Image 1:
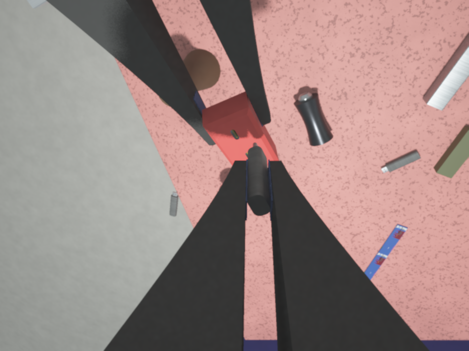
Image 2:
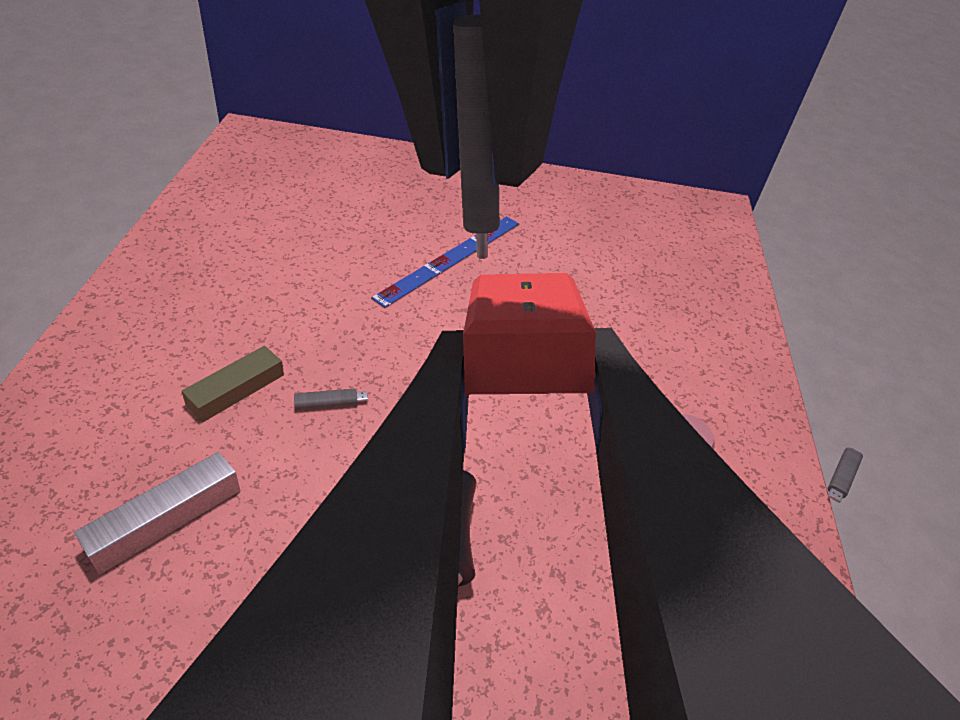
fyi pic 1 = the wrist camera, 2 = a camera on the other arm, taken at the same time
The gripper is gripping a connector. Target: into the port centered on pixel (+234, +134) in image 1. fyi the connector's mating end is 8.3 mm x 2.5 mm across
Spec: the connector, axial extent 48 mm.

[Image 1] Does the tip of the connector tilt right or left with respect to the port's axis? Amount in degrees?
5° right
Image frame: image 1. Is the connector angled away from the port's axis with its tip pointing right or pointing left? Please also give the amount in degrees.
5° right
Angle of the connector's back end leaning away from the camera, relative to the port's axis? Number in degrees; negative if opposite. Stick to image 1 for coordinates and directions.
-16
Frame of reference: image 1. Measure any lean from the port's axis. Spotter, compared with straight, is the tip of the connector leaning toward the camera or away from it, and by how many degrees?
Away from the camera, 16°
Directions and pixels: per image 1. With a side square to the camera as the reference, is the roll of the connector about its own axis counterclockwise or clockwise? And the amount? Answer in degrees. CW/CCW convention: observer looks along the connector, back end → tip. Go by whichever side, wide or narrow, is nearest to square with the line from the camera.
23° counterclockwise
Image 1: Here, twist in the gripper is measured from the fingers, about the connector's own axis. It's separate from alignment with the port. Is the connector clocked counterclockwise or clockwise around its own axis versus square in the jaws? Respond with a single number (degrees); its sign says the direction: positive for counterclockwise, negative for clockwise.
25
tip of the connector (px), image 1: (257, 148)
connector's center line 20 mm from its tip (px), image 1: (257, 169)
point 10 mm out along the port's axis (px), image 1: (236, 147)
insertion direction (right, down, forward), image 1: [-0.09, -0.77, 0.63]
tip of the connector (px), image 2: (482, 251)
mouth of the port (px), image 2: (528, 306)
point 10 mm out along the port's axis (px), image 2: (528, 262)
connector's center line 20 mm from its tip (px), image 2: (479, 164)
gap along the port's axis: 0.012 m
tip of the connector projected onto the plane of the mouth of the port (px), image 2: (483, 302)
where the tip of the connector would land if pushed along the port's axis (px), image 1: (254, 132)
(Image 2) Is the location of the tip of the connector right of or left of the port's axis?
left
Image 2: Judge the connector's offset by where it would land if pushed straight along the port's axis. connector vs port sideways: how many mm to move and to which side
10 mm, right
